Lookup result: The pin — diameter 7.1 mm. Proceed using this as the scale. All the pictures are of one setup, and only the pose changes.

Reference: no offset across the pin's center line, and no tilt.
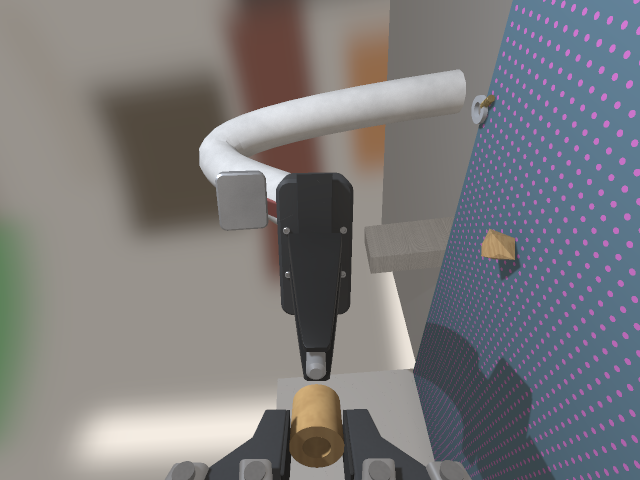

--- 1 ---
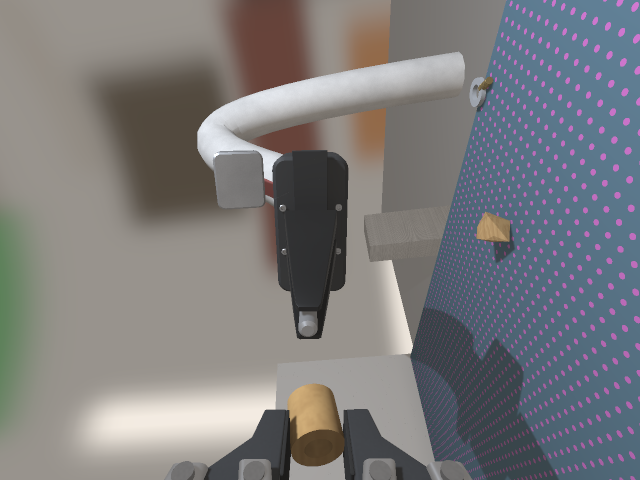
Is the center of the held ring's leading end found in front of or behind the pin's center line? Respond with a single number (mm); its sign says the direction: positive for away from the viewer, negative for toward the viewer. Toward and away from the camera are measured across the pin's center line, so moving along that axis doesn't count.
8.6

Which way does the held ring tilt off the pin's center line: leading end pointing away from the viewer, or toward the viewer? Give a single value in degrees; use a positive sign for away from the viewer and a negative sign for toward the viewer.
-3

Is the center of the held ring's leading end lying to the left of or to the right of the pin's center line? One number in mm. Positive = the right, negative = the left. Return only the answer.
1.5
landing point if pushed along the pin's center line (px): [311, 350]

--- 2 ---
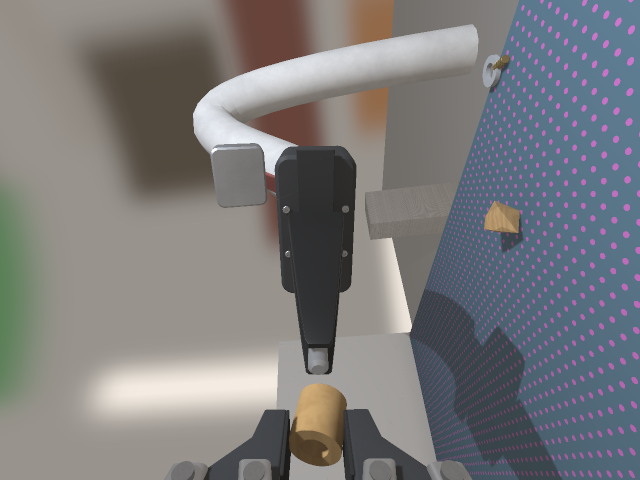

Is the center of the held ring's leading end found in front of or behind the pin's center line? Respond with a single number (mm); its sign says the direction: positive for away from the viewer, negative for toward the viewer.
-0.5

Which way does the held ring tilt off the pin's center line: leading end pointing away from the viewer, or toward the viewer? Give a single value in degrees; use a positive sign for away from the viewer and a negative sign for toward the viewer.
0

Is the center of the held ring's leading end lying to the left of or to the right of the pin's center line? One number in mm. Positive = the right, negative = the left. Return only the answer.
1.3
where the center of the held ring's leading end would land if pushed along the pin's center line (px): [322, 369]

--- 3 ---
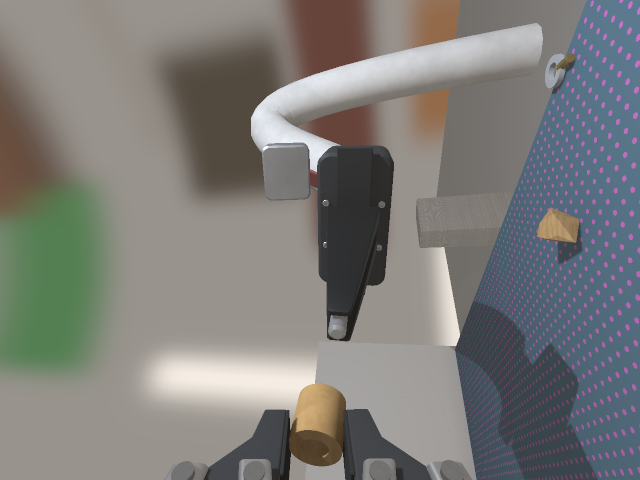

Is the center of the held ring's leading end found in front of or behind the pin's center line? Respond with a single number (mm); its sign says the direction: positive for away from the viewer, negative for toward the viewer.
0.9

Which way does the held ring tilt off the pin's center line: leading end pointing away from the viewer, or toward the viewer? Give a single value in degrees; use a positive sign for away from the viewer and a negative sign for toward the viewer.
-1

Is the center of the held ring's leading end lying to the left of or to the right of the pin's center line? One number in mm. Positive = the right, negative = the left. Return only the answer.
-1.4
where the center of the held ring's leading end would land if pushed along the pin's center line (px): [332, 335]

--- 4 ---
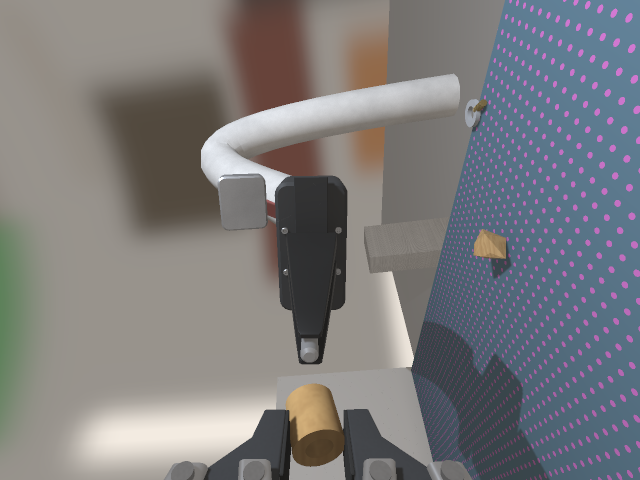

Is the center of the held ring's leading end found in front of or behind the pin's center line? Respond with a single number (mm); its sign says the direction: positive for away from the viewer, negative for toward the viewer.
-4.8

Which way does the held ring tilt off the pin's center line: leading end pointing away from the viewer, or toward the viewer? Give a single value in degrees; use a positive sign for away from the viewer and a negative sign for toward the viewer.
-6

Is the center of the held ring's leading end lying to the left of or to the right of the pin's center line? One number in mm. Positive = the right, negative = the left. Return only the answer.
0.2
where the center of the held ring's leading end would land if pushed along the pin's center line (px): [310, 346]
